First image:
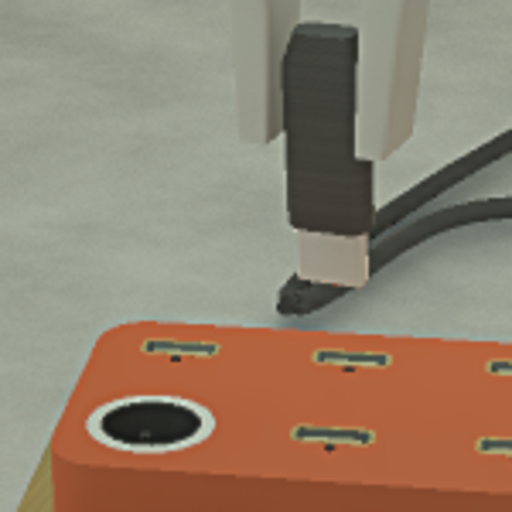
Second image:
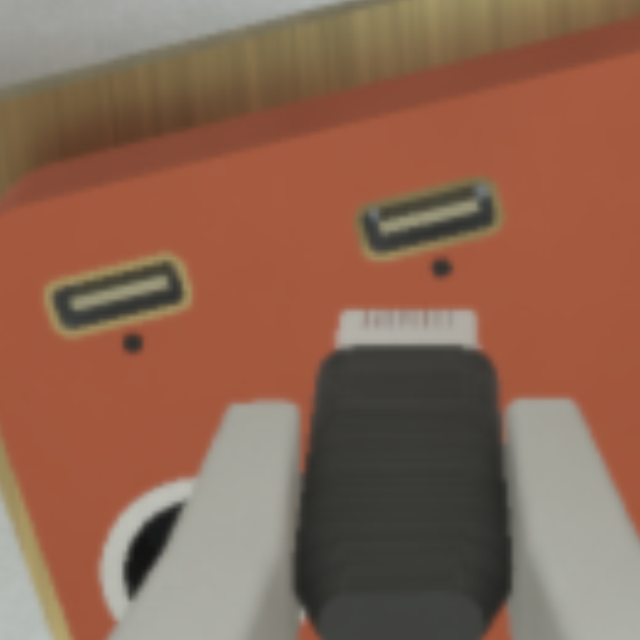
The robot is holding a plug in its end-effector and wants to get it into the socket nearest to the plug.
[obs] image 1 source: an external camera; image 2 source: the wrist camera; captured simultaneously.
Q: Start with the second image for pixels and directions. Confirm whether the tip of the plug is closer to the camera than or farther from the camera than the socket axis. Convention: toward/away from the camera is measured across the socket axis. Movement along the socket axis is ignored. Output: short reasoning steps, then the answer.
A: The second image: tip at (408, 329), socket at (429, 219)
The first image: tip at (333, 279), socket at (351, 358)
Let g be the gap along the axis, d the offset away from the second image's camera, and s the offset to the right in the second image
s ≈ -2.3 mm
In the second image it looks 9.7 mm out along the axis: 0.28 g + 0.96 d + 0.02 s = 9.7
In the first image it looks 13.8 mm out along the axis: 0.91 g - 0.4 d - 0.12 s = 13.8
Solving: g = 17.1 mm, d = 5.2 mm
Answer: farther

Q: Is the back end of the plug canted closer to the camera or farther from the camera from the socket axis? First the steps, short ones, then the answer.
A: If it were straight, the plug would be seen about 20° from end-on
It's seen about 25° from end-on
Its back end leans 25 - 20 = 5° farther from the camera, so its tip points closer to the camera
Answer: farther

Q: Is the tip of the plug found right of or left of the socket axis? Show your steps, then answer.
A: Tip at (408, 329), socket at (429, 219)
Gap along the axis ≈ 17.1 mm
Pushed straight in, it lands at (407, 270)
Its miss has a component of 23.3 px left
Scale that way ≈ 10.25 px/mm
Offset = 23.3 / 10.25 = 2.3 mm
Answer: left

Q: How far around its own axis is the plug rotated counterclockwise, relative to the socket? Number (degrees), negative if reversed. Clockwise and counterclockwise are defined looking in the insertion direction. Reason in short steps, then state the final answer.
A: Across its tip, its midline runs from (339, 329) to (477, 329)
Matched to the socket, that would run from (342, 344) to (475, 314)
So it's rolled about 14° clockwise
Answer: -14

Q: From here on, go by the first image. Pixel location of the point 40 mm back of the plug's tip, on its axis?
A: (326, 62)

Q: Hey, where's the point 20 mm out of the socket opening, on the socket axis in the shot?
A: (354, 254)

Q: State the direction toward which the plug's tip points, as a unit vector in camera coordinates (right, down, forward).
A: [0.05, 0.80, 0.60]

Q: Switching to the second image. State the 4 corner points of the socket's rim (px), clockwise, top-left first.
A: (359, 213), (486, 181), (497, 225), (371, 256)

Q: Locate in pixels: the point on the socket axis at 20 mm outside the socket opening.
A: (432, 284)

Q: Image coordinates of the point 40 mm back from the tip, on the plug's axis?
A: (402, 580)

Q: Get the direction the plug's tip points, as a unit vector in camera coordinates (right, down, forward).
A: [-0.01, -0.39, 0.92]

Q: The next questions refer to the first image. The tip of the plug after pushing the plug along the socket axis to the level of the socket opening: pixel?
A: (330, 367)
